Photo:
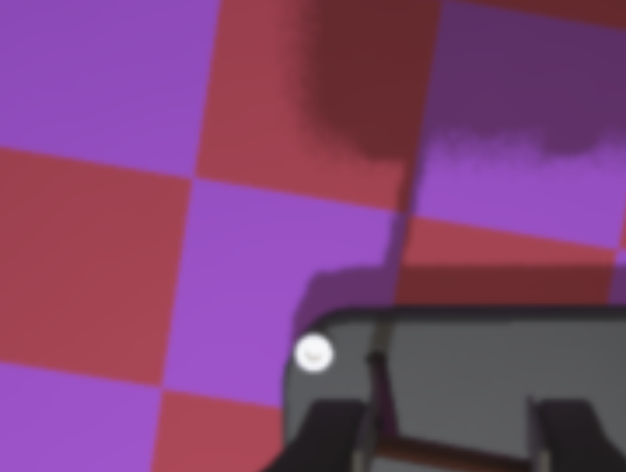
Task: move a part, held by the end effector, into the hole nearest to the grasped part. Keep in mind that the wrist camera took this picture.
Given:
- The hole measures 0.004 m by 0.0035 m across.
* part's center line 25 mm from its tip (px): (382, 396)
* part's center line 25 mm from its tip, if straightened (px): (372, 396)
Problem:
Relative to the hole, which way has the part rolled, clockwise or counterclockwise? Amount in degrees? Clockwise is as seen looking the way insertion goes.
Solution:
Hard to tell from this view: probably between 22 degrees clockwise and 19 degrees counterclockwise. A closer look or another angle would help.
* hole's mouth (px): (376, 359)
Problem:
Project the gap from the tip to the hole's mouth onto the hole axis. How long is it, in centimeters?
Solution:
Hard to tell from nearly end-on: about 0.00 to 1.40 cm. A look from the side would settle it.
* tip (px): (377, 358)
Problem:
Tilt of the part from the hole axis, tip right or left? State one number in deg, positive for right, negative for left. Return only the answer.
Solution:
-3
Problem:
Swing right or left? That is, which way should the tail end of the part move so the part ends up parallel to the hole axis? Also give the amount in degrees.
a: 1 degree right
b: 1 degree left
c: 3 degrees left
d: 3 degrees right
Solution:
c
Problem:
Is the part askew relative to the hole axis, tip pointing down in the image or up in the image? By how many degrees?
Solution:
0 degrees
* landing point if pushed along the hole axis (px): (377, 358)
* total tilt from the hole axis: 3 degrees
